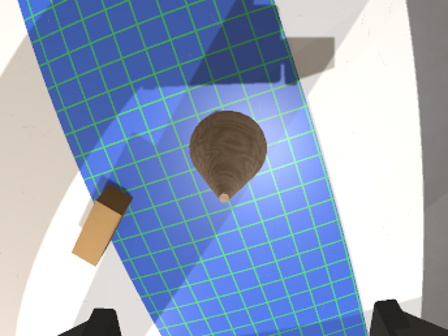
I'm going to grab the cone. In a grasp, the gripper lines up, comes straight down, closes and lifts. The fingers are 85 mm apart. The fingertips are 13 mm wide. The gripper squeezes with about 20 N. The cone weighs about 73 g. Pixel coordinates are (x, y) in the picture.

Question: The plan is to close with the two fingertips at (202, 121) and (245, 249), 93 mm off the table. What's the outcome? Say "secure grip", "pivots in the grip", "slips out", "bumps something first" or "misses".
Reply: secure grip
